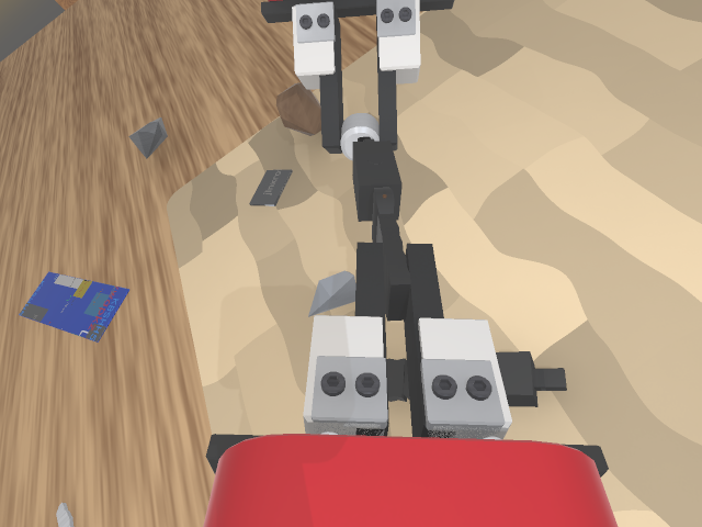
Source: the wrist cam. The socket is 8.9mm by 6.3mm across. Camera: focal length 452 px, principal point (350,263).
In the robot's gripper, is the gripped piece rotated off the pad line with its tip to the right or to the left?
left
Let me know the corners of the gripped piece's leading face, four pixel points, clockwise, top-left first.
(363,138), (374,138), (373,153), (362,153)
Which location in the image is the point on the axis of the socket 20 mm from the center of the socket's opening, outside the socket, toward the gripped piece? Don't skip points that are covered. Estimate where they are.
(364,168)
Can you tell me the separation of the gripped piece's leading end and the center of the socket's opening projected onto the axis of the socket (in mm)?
1
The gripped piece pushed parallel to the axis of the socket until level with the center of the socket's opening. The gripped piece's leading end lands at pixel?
(368,145)
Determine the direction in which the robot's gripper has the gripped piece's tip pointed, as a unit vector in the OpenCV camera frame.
[-0.07, -0.68, 0.73]
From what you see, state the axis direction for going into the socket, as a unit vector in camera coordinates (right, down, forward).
[0.03, -0.69, 0.72]
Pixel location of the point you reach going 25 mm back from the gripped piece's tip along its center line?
(374,175)
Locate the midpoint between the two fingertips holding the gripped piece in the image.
(392,264)
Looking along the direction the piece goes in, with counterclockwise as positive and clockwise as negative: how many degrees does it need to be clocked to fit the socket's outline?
8°
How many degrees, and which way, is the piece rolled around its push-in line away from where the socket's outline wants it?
8° clockwise.
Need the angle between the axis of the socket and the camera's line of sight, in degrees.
29
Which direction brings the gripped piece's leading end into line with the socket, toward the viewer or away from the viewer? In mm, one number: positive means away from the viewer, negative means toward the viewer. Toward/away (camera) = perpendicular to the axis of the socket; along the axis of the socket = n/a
0
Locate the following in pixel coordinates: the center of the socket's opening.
(364,145)
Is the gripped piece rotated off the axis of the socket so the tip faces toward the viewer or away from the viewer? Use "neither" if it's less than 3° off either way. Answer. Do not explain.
neither
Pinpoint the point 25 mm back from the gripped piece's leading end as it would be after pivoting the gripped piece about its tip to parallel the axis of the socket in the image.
(368,175)
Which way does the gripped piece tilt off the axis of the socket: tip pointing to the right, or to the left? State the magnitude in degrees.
5° left
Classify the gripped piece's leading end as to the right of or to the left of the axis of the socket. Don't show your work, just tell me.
right
